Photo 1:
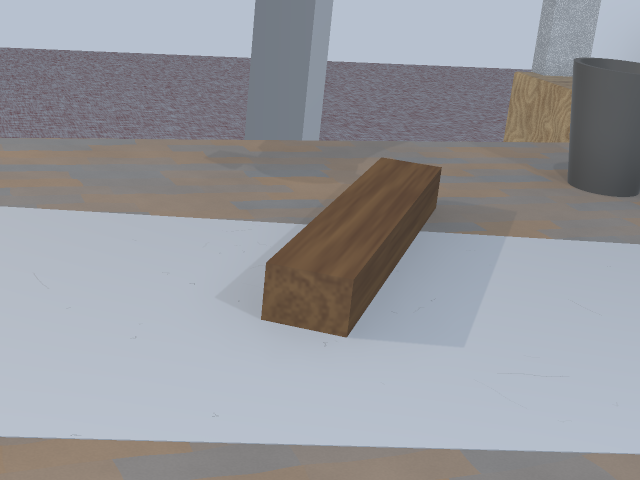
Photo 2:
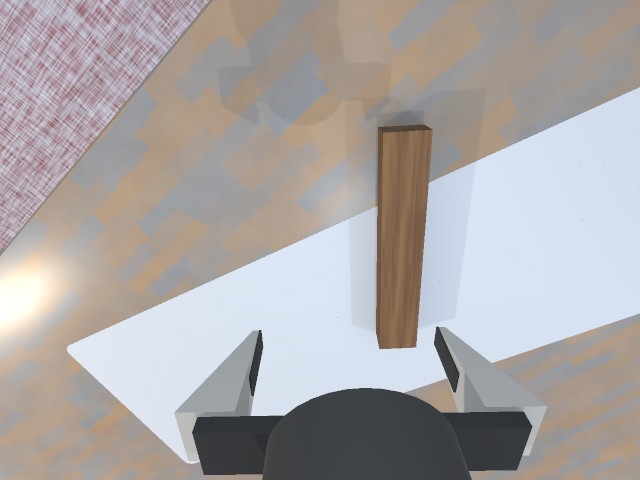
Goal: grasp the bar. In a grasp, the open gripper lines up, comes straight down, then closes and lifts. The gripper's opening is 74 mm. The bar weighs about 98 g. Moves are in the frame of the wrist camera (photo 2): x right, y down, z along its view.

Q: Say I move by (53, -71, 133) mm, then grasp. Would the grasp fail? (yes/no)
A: no

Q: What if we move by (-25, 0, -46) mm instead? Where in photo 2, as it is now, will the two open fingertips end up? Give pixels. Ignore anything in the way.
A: (155, 379) and (400, 374)

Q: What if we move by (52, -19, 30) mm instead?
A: (372, 285) and (517, 282)

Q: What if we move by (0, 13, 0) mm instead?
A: (262, 367) and (434, 364)

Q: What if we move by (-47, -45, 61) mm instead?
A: (200, 235) and (324, 233)

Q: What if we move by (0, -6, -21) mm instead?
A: (253, 337) and (453, 334)

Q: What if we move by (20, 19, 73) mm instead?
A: (312, 337) and (430, 334)
